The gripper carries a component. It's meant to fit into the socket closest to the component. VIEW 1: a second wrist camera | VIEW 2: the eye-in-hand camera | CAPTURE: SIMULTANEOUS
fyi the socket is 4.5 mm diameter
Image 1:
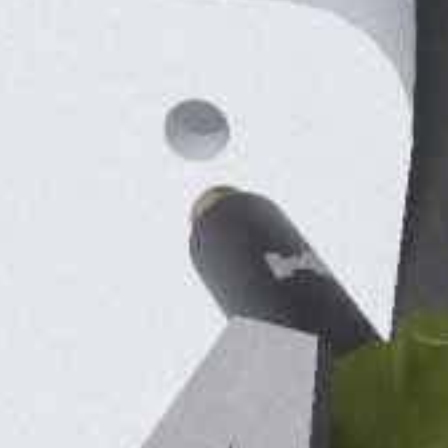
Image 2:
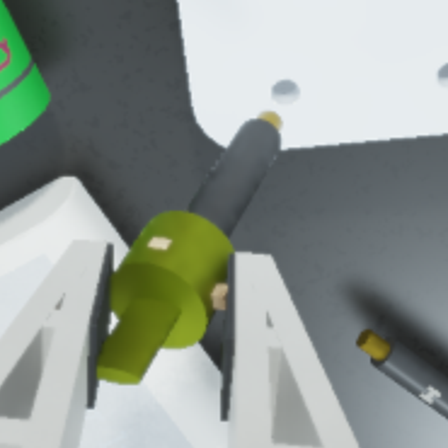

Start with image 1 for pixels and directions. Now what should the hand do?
Swing the component's tail end 19° to the left and 8° away from the viewer, pivoting on its tip. Shift the component 0.3 cm to the left. Then push it straight in.
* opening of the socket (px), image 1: (196, 131)
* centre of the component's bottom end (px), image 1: (220, 214)
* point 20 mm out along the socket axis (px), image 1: (162, 261)
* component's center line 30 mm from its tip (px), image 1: (370, 425)
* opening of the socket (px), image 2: (285, 92)
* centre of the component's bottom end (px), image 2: (270, 121)
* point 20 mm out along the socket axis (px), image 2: (292, 148)
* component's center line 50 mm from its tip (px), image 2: (132, 345)
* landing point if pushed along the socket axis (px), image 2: (267, 91)
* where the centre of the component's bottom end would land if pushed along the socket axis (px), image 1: (235, 142)
